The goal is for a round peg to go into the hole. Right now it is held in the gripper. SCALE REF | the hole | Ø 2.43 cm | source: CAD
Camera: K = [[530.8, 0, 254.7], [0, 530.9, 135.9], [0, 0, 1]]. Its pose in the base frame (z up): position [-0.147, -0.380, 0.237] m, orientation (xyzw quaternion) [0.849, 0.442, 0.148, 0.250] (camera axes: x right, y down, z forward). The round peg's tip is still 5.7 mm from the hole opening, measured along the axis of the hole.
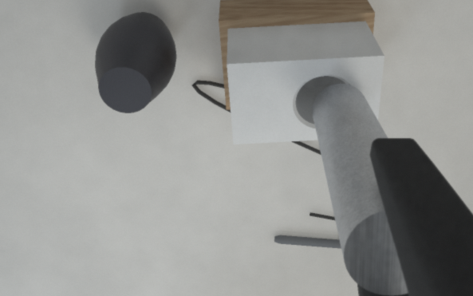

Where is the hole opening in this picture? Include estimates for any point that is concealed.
[324, 102]

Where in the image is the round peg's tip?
[339, 110]

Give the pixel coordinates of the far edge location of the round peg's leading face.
[347, 134]

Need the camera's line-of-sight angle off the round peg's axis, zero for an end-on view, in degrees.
19°

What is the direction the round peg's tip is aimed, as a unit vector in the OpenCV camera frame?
[0.03, -0.35, 0.94]

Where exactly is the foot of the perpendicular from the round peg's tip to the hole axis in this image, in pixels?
[326, 109]

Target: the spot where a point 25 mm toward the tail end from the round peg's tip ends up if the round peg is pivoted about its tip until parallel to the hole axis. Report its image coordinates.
[350, 143]

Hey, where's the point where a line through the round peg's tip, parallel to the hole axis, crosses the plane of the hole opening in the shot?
[337, 103]

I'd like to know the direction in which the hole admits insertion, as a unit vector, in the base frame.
[0.00, 0.00, -1.00]

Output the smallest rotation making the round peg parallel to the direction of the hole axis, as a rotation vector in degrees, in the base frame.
[4, 13, 0]

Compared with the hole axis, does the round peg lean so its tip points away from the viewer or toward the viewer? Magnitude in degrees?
away, 14°

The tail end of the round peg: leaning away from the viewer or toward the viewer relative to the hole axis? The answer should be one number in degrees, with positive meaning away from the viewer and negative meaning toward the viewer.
-14

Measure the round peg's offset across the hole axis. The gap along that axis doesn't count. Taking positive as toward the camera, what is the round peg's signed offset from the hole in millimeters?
-2.3 mm
